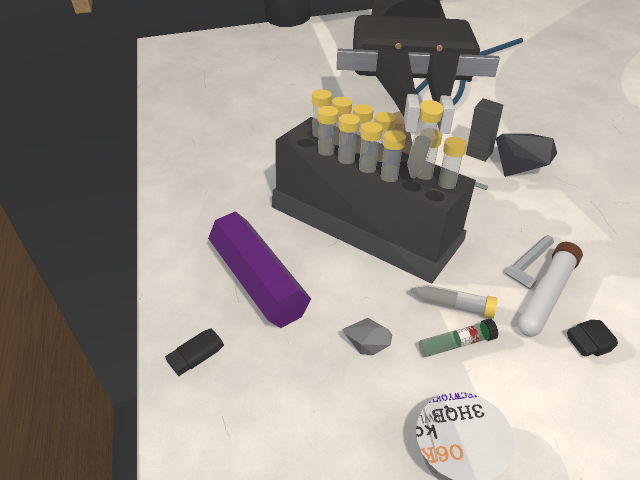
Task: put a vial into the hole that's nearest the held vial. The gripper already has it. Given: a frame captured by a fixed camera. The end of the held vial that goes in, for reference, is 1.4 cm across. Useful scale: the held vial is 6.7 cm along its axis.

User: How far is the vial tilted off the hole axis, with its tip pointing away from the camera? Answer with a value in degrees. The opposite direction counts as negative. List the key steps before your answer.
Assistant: Tip at x=412, y=177
50 mm back along its center line: x=426, y=126
If it were straight, that would be at x=422, y=120
The difference has a component of 4.4 px closer to the camera
At about 0.67 px/mm, that's 4.4 / 0.67 = 6.6 mm
Its back end leans asin(6.6 / 50) = 8° that way, so its tip points farther from the camera
Answer: +8

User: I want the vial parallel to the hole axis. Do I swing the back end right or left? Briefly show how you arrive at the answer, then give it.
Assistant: Tip at x=412, y=177
50 mm back along its center line: x=426, y=126
If it were straight, that would be at x=422, y=120
The difference has a component of 5.1 px right
At about 1.38 px/mm, that's 5.1 / 1.38 = 3.7 mm
Its back end leans asin(3.7 / 50) = 4° that way, so its tip points left
Answer: left

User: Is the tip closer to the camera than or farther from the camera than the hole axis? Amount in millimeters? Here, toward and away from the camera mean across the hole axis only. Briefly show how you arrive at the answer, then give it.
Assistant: Tip at x=412, y=177, hole at x=411, y=185
Gap along the axis ≈ 5.4 mm
Pushed straight in, it lands at x=412, y=182
Its miss has a component of 2.7 px farther from the camera
Scale that way ≈ 0.71 px/mm
Offset = 2.7 / 0.71 = 3.8 mm
Answer: farther, 3.8 mm

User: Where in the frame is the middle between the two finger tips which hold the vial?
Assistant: x=430, y=120

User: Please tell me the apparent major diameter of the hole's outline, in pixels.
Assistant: 19 px

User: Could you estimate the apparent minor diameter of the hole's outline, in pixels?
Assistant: 11 px

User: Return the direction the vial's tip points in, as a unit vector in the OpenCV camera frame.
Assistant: [-0.08, 0.65, 0.76]
